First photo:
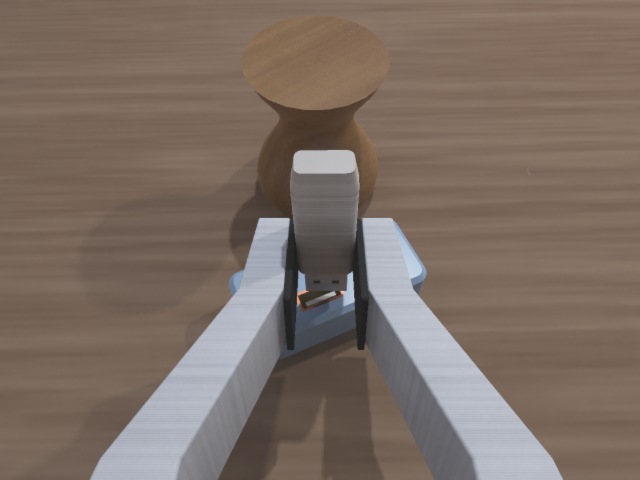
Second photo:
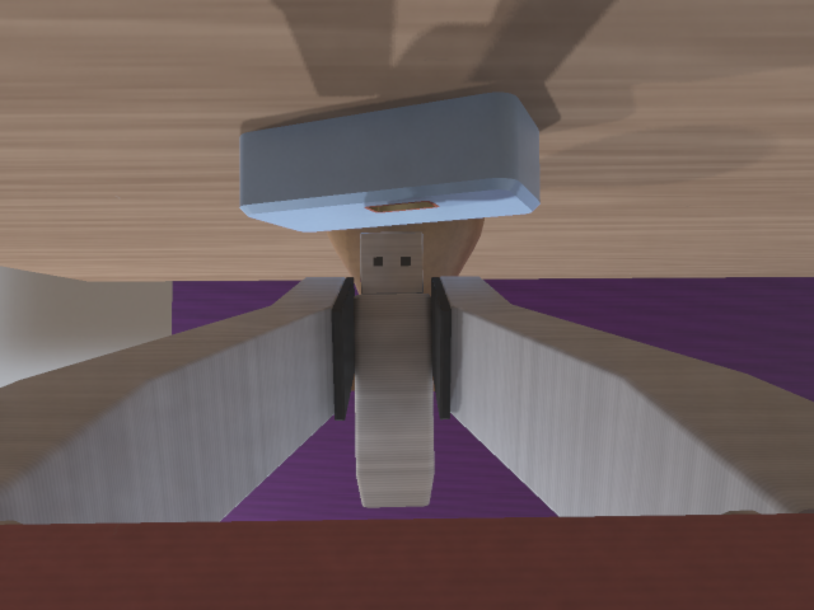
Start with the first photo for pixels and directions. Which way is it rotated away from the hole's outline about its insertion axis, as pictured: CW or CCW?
CW
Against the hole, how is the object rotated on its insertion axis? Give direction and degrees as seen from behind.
Clockwise 24°
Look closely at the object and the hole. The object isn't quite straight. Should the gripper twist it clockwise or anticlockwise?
anticlockwise
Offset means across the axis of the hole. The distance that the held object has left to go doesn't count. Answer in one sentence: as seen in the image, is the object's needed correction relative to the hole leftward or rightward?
Its needed correction is leftward.
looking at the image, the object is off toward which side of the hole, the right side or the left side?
the right side
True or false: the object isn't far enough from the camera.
False
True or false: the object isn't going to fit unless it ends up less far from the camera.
True
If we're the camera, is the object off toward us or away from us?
away from us
